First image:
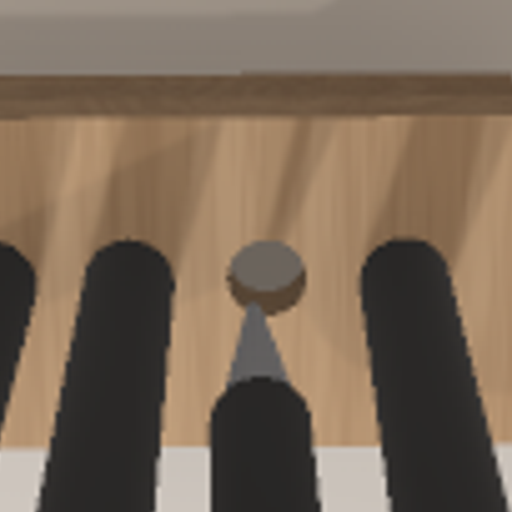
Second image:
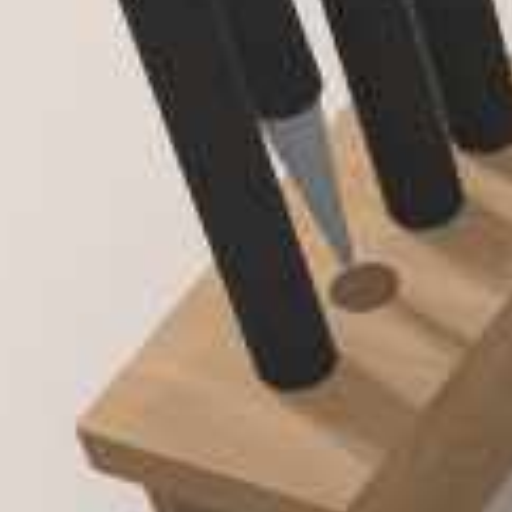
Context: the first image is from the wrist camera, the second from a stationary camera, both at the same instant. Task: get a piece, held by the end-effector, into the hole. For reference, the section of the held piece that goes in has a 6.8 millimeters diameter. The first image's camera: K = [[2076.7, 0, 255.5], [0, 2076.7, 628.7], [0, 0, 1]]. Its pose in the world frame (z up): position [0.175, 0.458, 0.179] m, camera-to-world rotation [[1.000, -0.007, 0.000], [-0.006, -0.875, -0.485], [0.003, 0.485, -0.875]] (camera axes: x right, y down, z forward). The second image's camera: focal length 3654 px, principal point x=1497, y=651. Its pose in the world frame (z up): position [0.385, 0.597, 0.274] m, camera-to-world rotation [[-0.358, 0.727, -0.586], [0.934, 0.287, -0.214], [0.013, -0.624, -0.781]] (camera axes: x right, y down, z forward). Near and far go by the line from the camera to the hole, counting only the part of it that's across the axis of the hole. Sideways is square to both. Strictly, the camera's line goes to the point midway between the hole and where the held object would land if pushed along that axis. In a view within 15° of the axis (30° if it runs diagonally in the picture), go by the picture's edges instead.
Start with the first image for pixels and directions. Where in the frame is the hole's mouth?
x=266, y=278
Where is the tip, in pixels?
x=253, y=309
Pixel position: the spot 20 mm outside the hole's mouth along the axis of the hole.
x=268, y=360
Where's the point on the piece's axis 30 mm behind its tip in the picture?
x=262, y=455
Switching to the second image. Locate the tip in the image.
x=347, y=262
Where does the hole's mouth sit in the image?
x=364, y=287
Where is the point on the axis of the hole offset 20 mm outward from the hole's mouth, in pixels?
x=318, y=146
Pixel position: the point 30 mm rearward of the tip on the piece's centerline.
x=264, y=46
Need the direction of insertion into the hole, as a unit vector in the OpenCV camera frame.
[-0.01, 0.62, 0.78]
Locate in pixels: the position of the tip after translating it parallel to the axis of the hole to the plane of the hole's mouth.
x=351, y=273
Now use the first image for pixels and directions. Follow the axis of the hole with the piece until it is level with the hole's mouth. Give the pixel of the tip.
x=253, y=303
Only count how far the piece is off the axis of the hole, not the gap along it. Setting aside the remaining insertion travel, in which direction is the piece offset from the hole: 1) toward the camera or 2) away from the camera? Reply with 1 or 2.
2
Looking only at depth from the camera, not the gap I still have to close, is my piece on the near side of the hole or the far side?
It's on the far side.
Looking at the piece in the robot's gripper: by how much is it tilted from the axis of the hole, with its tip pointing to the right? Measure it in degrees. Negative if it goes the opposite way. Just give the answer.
-1.1
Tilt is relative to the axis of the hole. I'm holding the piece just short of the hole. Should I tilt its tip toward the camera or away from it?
Away from the camera.
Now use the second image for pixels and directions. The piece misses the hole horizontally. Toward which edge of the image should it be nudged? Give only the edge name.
right
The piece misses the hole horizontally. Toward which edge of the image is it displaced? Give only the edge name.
left
